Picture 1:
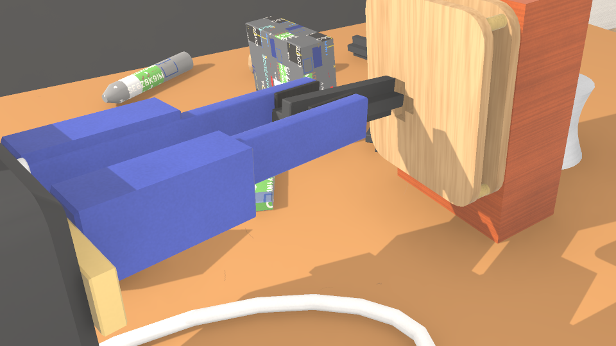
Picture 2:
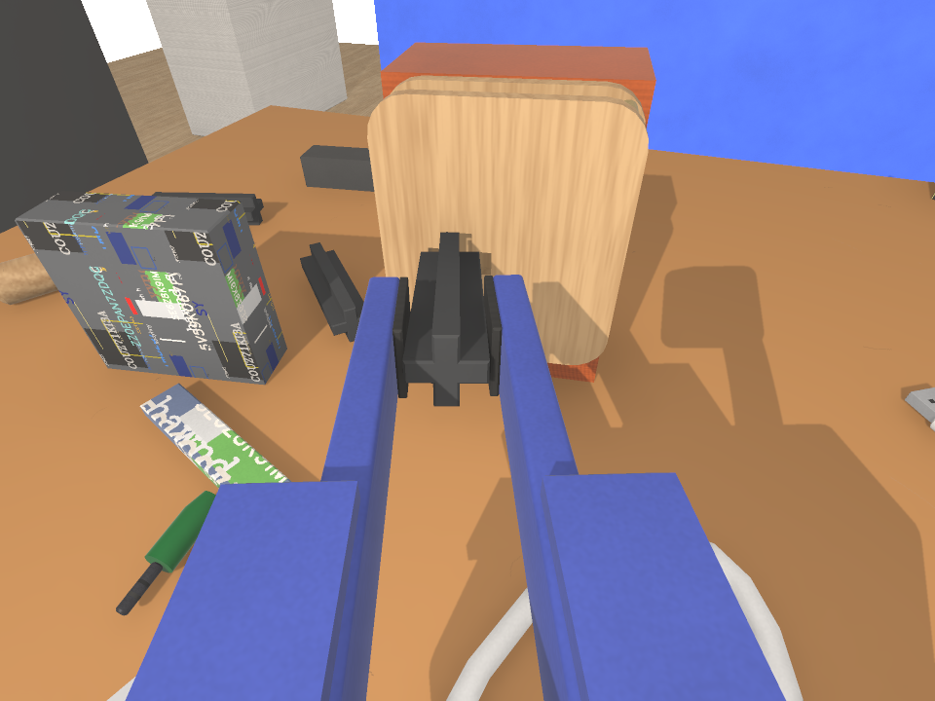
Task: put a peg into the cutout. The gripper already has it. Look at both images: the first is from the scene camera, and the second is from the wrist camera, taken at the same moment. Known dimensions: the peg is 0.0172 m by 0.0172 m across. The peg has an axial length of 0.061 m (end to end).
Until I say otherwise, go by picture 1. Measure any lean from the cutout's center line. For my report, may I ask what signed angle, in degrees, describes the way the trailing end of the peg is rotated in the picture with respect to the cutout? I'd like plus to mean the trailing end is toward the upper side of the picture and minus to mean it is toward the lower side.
+3°
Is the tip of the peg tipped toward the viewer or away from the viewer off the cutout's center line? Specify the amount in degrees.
15 degrees away
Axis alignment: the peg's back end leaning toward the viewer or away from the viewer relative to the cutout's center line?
toward
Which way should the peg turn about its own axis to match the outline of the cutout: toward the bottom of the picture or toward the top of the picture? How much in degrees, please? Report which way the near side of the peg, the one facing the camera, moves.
0 degrees
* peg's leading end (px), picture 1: (389, 95)
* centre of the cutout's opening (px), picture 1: (399, 99)
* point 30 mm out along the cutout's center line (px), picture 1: (344, 119)
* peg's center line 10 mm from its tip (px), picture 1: (374, 99)
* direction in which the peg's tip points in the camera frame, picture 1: [0.75, -0.26, 0.61]
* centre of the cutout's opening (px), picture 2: (459, 261)
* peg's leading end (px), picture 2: (450, 259)
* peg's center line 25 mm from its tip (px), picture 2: (448, 296)
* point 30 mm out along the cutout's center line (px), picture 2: (436, 321)
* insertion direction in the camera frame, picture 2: [0.20, -0.65, 0.73]
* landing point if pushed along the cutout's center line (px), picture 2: (453, 252)
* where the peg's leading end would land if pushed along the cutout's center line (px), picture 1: (396, 92)
